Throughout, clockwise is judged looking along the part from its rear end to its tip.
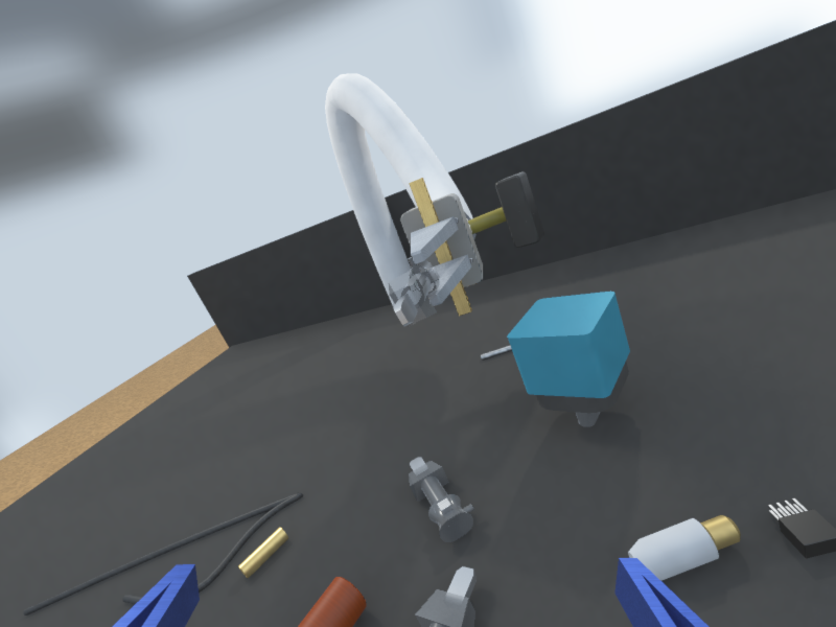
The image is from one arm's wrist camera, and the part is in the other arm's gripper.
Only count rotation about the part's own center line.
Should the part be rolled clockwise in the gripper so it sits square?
No

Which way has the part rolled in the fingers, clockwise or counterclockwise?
Clockwise
